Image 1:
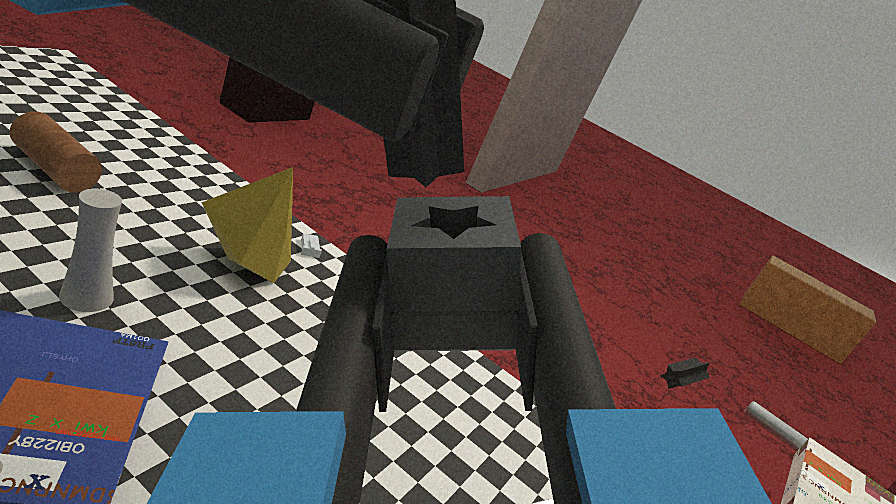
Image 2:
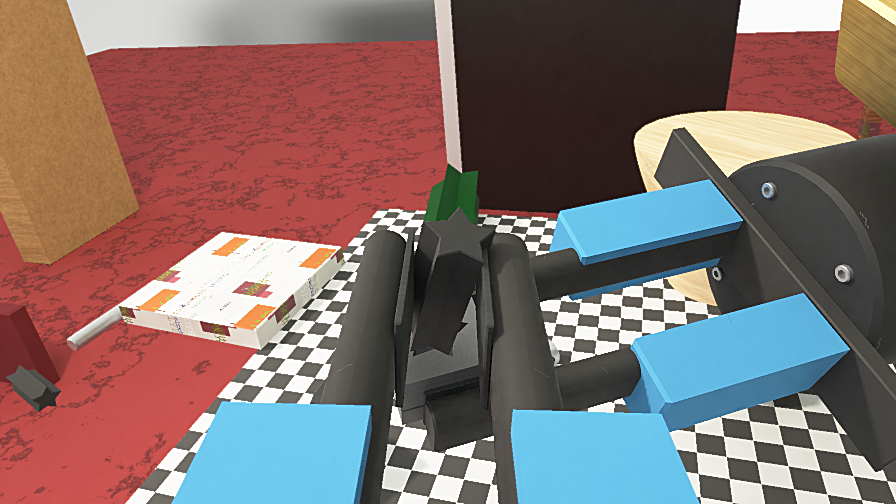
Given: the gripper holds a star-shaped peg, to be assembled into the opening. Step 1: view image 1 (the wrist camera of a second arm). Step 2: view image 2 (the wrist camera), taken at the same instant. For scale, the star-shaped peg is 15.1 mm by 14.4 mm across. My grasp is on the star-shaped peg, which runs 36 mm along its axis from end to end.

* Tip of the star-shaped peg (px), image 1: [426, 169]
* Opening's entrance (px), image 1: [453, 219]
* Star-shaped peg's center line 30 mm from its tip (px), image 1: [412, 15]
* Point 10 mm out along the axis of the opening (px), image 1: [453, 173]
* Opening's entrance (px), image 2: [434, 331]
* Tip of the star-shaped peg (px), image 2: [429, 331]
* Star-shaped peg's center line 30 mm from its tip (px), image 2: [453, 254]
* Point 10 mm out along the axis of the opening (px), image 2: [434, 310]
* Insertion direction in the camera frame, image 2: [-0.02, 0.64, 0.77]
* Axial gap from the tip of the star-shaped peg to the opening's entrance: 10 mm
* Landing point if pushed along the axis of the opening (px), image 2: [429, 351]
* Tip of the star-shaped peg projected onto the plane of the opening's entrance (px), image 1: [428, 214]
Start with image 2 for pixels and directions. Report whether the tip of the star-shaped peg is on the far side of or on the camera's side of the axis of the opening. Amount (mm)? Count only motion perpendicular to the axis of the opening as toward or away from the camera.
Camera's side, 6 mm
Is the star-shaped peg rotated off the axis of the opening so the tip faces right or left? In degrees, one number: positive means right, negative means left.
-9.7
